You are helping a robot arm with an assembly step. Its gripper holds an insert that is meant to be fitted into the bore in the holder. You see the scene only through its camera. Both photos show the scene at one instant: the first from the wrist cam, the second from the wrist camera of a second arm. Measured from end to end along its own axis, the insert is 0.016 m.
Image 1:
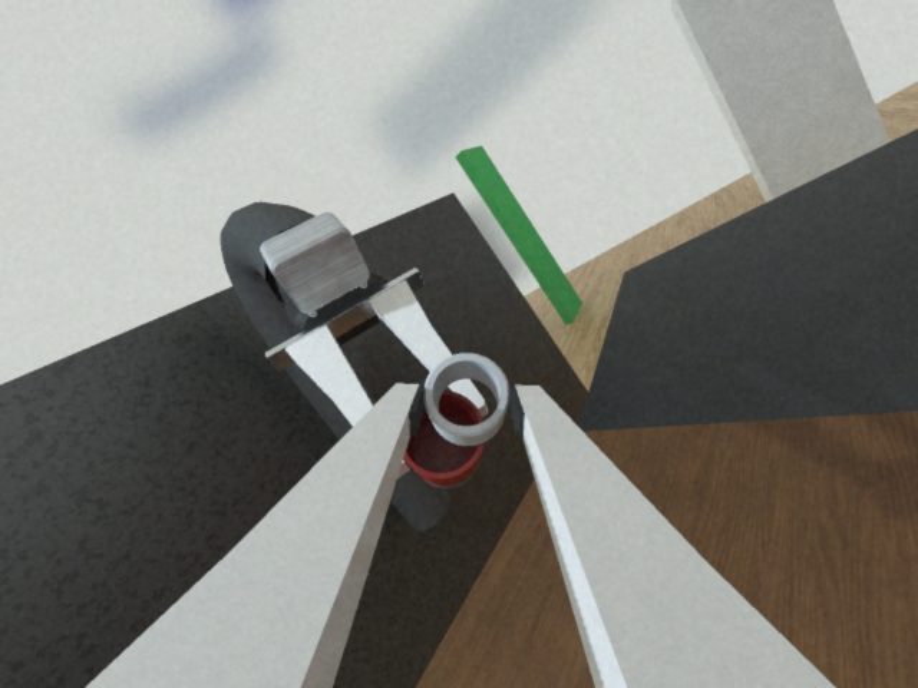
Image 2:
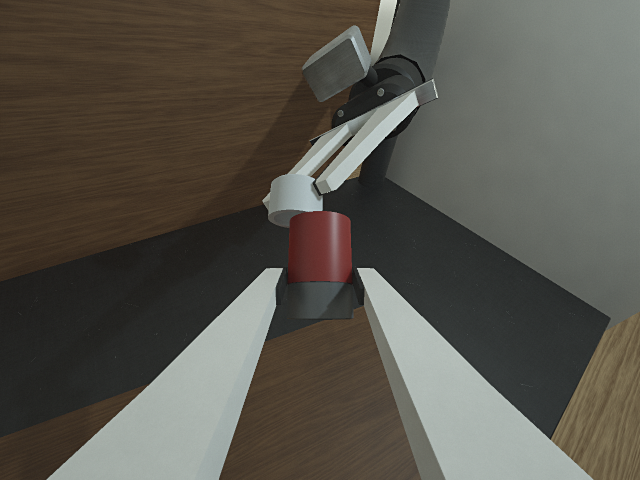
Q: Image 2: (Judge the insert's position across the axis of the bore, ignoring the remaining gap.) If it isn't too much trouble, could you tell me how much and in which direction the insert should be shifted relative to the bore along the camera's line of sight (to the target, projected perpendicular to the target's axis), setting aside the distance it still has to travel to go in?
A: 0.8 mm away from the camera

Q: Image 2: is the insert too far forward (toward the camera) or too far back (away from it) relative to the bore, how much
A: too far forward, 0.8 mm

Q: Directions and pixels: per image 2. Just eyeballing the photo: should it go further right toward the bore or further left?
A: It should go further right.

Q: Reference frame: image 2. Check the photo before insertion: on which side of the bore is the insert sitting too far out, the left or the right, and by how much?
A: The left, 10.7 mm
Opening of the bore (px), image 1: [441, 431]
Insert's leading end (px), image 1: [467, 407]
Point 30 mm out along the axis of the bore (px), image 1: [433, 403]
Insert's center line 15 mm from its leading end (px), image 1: [466, 393]
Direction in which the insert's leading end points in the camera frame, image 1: [0.04, 0.41, 0.91]
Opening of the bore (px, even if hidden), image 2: [320, 222]
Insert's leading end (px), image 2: [295, 220]
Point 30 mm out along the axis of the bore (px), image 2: [320, 161]
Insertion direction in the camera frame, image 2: [0.00, 0.96, -0.27]
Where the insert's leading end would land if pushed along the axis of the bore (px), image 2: [295, 221]
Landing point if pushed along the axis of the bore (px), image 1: [467, 407]
